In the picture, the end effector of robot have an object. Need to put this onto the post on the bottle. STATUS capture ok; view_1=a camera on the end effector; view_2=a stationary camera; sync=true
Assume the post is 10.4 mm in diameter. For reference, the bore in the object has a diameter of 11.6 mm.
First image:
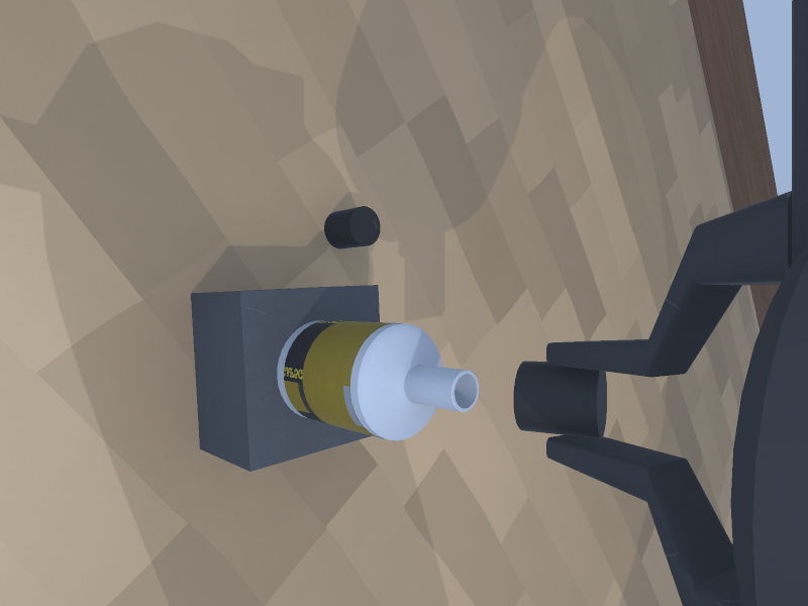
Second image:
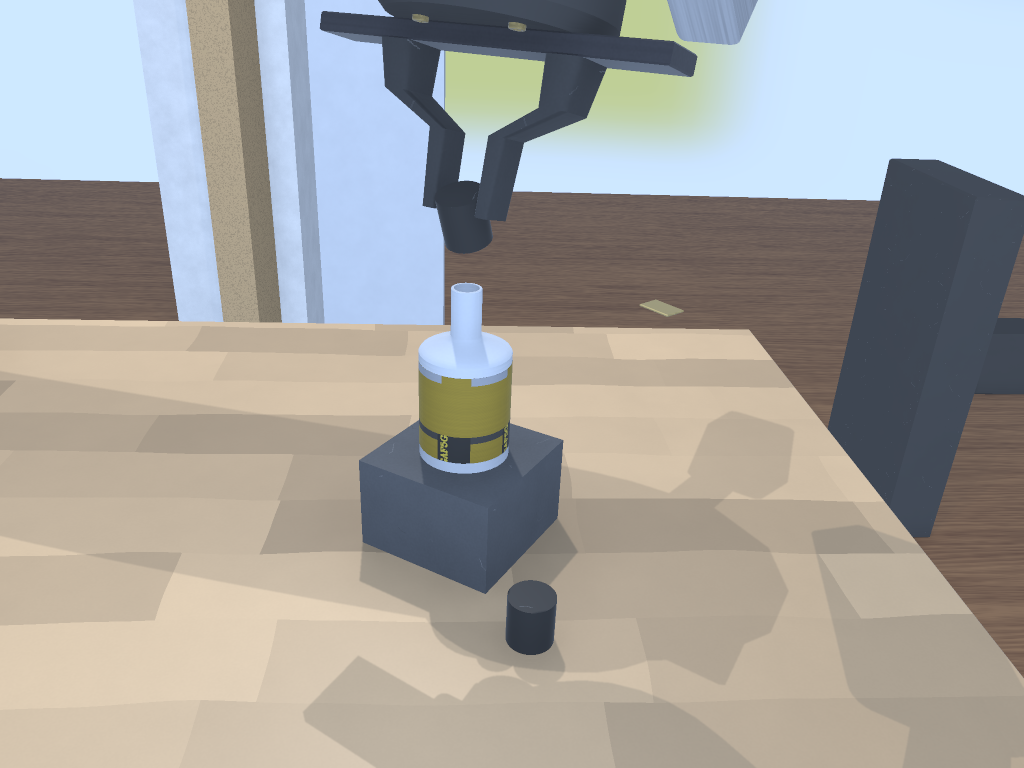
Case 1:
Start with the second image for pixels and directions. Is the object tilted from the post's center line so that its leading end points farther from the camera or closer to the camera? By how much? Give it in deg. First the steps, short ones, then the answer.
Leading end at [469, 240]
10 mm back along its center line: [463, 213]
If it were straight, that would be at [469, 209]
The difference has a component of 2.2 px closer to the camera
At about 0.83 px/mm, that's 2.2 / 0.83 = 2.7 mm
Its back end leans asin(2.7 / 10) = 16° that way, so its leading end points farther from the camera
Final answer: Farther, 16°

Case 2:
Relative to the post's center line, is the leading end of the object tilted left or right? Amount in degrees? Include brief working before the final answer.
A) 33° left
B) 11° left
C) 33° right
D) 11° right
Leading end at [469, 240]
10 mm back along its center line: [463, 213]
If it were straight, that would be at [469, 209]
The difference has a component of 6.0 px left
At about 3.2 px/mm, that's 6.0 / 3.2 = 1.9 mm
Its back end leans asin(1.9 / 10) = 11° that way, so its leading end points right
Final answer: D
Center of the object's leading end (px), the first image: [522, 395]
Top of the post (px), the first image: [466, 391]
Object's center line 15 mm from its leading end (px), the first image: [592, 400]
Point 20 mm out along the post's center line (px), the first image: [536, 401]
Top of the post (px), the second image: [466, 287]
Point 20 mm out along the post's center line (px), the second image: [467, 228]
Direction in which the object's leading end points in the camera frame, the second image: [0.14, 0.73, 0.67]
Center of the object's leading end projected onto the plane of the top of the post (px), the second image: [468, 288]
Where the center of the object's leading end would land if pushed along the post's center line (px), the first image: [467, 387]

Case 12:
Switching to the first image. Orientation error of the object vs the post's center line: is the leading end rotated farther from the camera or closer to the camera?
Closer

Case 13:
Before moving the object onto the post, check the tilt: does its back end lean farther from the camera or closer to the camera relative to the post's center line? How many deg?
Farther, 19°
